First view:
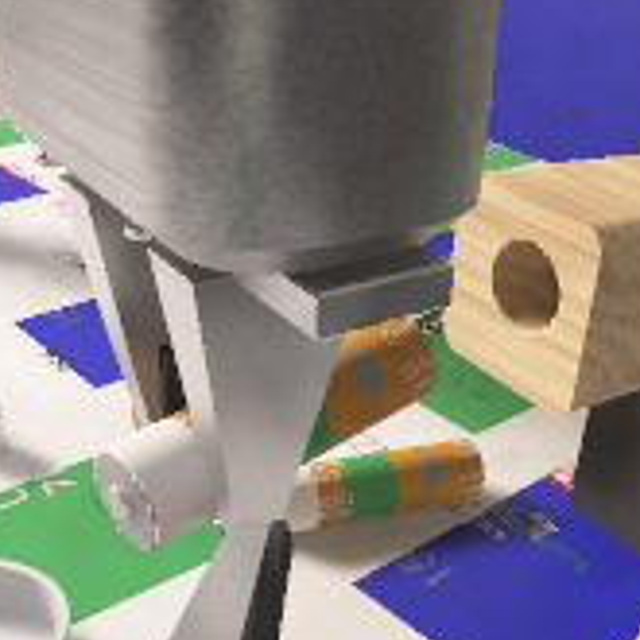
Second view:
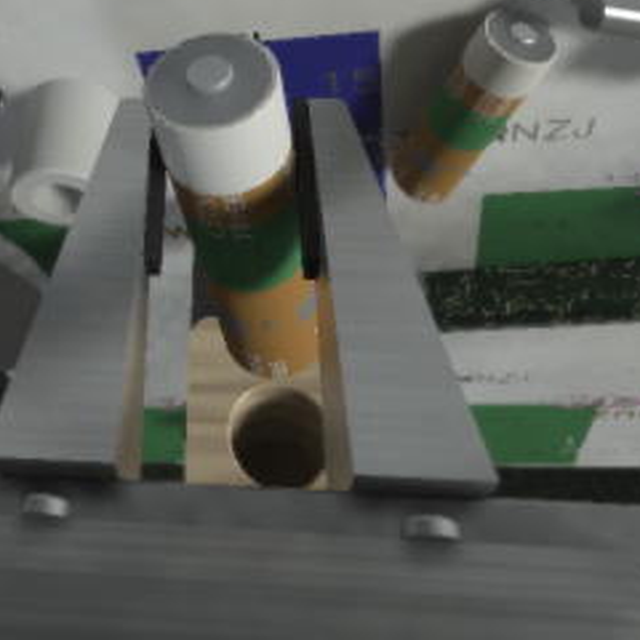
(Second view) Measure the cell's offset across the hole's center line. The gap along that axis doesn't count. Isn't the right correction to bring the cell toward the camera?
Yes
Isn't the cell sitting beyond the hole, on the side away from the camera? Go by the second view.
Yes
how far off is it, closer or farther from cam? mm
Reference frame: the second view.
farther, 7.6 mm
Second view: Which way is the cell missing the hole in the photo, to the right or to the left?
It's missing it to the left.
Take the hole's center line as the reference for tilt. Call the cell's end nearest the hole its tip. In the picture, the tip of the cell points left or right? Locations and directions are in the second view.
right
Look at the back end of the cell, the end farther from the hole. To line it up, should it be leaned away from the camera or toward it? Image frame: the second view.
Toward it
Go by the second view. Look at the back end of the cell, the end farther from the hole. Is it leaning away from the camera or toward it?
Away
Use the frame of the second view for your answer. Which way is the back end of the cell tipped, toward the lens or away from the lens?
Away from the lens
